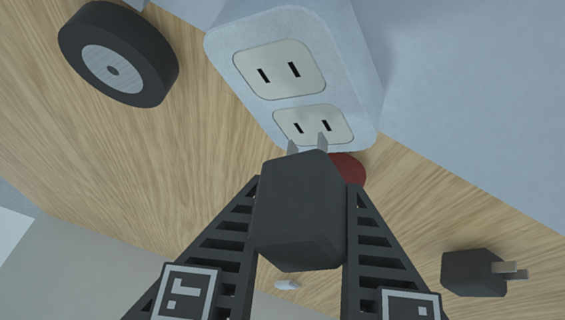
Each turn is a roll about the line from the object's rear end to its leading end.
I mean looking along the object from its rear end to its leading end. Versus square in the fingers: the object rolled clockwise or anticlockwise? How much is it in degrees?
anticlockwise, 28 degrees

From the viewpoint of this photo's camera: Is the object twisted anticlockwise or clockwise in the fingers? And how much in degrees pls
anticlockwise, 28 degrees

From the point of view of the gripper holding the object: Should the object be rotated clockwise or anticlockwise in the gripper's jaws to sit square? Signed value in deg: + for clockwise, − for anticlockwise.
28
